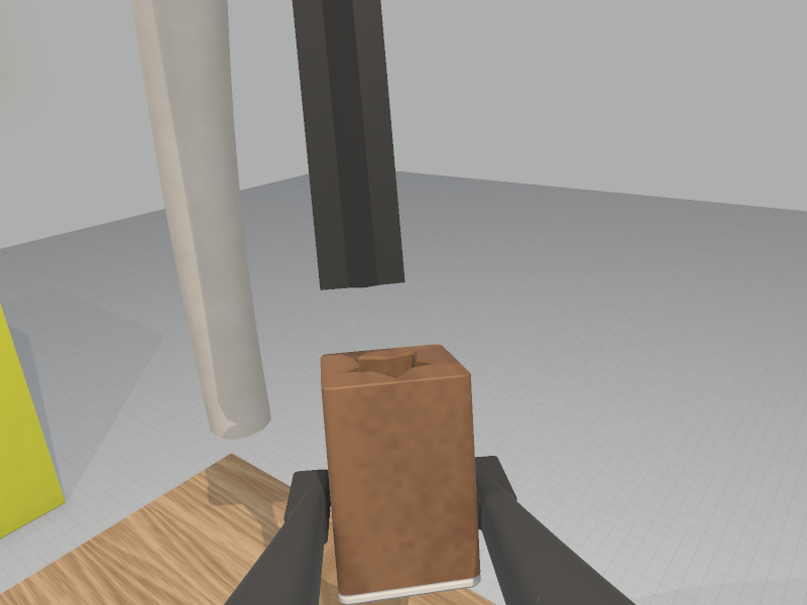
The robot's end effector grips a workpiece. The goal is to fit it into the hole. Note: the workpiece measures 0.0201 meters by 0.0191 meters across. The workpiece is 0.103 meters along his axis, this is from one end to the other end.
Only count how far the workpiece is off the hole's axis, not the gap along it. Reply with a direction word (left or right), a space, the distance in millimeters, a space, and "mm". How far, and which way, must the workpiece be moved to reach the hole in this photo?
right 5.2 mm

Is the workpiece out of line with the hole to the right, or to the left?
left

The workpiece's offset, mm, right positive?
-5.2 mm

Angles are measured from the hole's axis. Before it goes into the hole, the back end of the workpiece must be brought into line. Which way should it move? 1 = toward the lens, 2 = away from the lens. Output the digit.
1

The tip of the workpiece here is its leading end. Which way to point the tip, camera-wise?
Away from the camera.
